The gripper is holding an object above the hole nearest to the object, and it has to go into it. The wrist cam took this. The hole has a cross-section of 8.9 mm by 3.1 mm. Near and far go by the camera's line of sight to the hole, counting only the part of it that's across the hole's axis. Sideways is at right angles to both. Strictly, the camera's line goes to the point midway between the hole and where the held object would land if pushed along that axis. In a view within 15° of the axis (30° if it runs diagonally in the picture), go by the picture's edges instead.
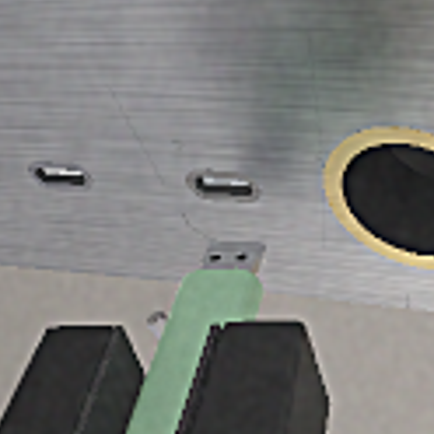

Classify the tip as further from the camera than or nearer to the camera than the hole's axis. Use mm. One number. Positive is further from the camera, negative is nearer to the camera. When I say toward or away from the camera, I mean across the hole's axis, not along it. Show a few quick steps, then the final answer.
Tip at [237, 247], hole at [223, 186]
Gap along the axis ≈ 6.9 mm
Pushed straight in, it lands at [257, 210]
Its miss has a component of 4.2 px further from the camera
Scale that way ≈ 4.75 px/mm
Offset = 4.2 / 4.75 = 0.9 mm
Answer: 0.9
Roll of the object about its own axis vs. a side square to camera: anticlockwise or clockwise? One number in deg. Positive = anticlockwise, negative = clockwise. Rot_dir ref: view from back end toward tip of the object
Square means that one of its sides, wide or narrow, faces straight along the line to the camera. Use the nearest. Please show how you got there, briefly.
Across its tip, its midline runs from [208, 248] to [266, 246]
Square to the camera, that would run from [207, 237] to [266, 258]
So it's rolled about 30° anticlockwise
Answer: 30
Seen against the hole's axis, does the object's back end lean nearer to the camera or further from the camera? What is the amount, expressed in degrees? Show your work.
Tip at [237, 247]
20 mm back along its center line: [196, 362]
If it were straight, that would be at [174, 367]
The difference has a component of 12.5 px nearer to the camera
At about 4.28 px/mm, that's 12.5 / 4.28 = 2.9 mm
Its back end leans asin(2.9 / 20) = 8° that way, so its tip points further from the camera
Answer: Nearer, 8 degrees
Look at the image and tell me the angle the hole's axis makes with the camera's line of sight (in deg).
51 degrees
